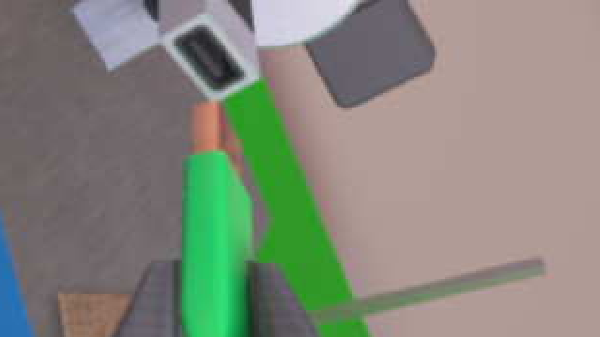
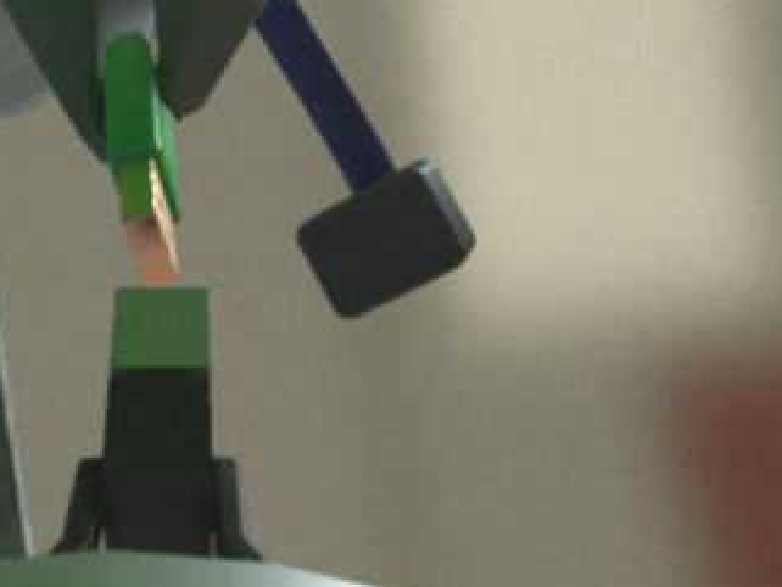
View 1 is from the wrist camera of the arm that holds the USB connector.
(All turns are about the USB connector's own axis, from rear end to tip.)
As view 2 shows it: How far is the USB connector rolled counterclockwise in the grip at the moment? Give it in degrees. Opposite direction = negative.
-21
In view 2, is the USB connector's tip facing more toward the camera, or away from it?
Toward
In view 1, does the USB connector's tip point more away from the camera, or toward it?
Away
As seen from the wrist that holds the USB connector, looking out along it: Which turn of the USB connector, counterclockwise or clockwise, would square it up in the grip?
Clockwise
